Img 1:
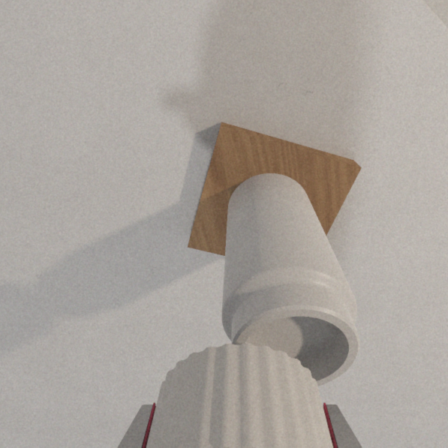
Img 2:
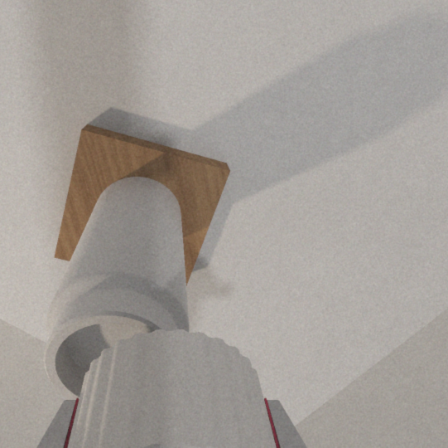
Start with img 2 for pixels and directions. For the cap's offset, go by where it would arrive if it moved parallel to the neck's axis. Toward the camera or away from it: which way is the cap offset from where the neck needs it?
Toward
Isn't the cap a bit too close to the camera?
Yes
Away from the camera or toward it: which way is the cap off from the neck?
toward
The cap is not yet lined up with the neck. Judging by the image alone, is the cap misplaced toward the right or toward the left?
Toward the right
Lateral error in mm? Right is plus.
20.4 mm
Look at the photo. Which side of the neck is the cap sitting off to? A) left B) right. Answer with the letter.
B
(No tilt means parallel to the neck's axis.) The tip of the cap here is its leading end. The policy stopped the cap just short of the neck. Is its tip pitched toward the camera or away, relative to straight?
Its tip is pitched toward the camera.
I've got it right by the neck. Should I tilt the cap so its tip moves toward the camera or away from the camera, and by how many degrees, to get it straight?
Tip away from the camera, 3°
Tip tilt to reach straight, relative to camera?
3° away from the camera.
